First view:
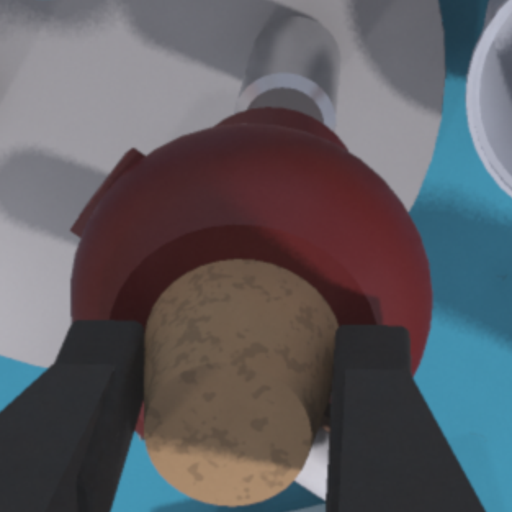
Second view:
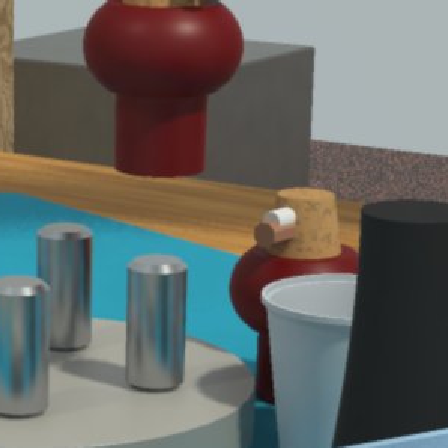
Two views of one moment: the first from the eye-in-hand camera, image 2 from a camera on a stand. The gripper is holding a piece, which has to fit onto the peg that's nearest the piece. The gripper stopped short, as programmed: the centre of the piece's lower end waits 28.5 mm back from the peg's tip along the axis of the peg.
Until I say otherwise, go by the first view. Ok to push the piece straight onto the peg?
Yes. It's lined up and straight, so push it straight on.
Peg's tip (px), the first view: (283, 125)
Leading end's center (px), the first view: (272, 188)
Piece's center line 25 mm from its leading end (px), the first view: (259, 258)
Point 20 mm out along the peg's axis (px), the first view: (276, 168)
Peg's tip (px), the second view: (157, 260)
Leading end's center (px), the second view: (159, 168)
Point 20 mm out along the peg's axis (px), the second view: (159, 196)
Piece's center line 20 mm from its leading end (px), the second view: (161, 103)
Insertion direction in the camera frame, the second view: [0.00, 0.96, 0.29]
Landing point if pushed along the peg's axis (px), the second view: (157, 260)
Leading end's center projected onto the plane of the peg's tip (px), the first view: (283, 125)
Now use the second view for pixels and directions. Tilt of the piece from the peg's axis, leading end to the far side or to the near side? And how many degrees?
0.0°
